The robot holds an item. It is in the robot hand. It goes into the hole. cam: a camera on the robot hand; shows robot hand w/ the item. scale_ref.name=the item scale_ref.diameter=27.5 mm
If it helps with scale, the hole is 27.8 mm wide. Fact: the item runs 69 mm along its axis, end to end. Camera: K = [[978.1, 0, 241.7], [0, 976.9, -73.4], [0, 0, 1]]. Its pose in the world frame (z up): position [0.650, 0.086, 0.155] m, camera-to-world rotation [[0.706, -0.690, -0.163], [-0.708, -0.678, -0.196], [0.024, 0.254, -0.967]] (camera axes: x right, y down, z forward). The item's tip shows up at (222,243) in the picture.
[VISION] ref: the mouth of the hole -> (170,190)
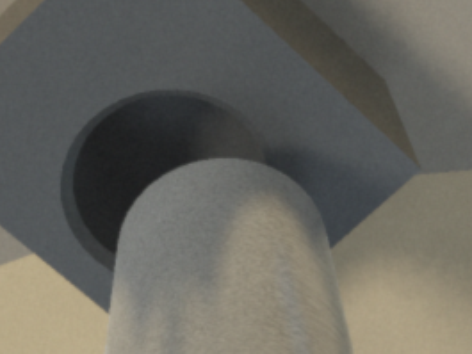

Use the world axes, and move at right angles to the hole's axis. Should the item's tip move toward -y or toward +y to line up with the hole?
+y
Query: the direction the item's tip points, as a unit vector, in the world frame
[-0.01, 0.03, -1.00]
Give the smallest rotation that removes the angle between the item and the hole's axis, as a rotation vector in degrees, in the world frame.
[-2, -1, 0]
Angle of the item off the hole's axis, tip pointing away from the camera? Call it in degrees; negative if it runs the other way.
-1
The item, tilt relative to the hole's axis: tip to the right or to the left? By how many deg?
2° left
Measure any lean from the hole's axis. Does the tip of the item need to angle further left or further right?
Further right
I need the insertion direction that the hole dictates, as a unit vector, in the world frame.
[0.00, 0.00, -1.00]
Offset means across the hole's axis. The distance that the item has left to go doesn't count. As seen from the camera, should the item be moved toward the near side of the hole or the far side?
near
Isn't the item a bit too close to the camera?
No
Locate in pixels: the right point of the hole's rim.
(269,193)
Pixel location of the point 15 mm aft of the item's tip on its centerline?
(226,317)
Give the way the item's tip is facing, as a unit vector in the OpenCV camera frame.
[-0.05, -0.27, 0.96]
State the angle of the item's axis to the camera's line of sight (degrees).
33
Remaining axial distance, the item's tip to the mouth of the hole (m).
0.0086 m
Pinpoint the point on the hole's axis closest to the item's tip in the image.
(167,224)
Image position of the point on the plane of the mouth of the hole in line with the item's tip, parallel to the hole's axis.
(222,209)
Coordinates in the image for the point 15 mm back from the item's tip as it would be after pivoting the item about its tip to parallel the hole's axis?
(223,315)
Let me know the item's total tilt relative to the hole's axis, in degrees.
2
